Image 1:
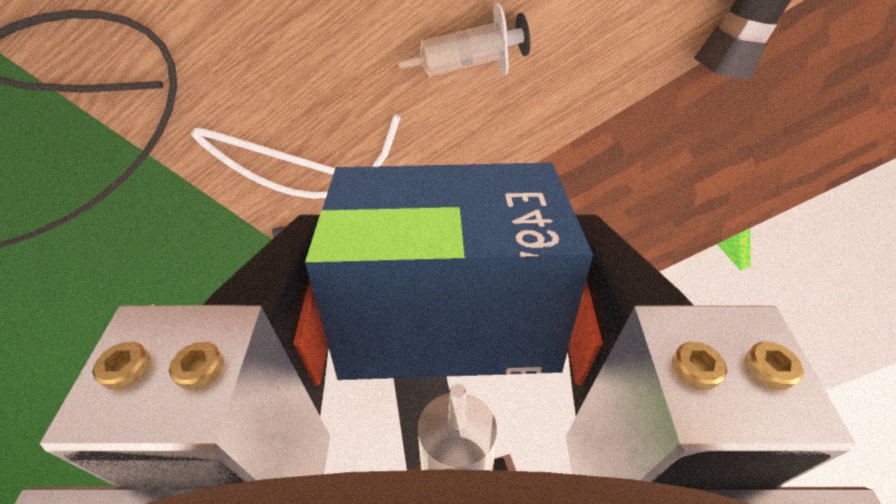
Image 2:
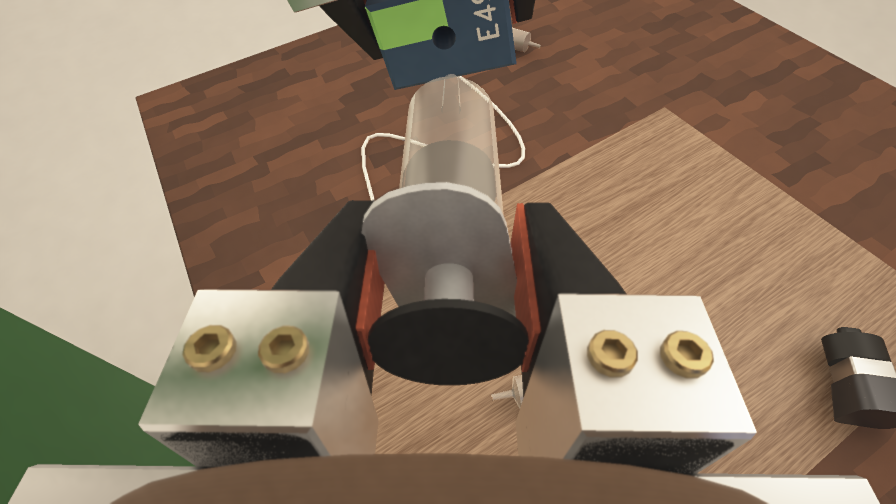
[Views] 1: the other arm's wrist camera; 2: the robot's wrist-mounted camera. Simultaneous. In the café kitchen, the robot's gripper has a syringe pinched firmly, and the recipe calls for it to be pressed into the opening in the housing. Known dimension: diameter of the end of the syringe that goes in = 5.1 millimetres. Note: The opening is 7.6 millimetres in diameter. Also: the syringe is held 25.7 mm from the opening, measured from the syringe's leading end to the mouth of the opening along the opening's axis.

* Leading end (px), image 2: [451, 80]
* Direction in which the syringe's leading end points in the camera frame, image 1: [-0.01, -0.77, -0.64]
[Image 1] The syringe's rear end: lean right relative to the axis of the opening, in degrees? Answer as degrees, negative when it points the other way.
0
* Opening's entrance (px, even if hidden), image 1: [447, 325]
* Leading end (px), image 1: [458, 390]
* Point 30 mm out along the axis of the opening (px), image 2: [442, 88]
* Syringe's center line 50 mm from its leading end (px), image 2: [450, 204]
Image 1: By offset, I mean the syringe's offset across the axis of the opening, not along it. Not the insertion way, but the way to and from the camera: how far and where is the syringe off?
0.9 mm too far from the camera
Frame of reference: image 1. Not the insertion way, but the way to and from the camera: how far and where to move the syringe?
0.9 mm closer to the camera
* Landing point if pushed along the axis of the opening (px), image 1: [458, 322]
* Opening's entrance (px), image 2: [443, 37]
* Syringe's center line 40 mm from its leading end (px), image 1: [456, 465]
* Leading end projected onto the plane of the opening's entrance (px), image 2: [451, 38]
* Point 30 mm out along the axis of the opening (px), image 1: [448, 403]
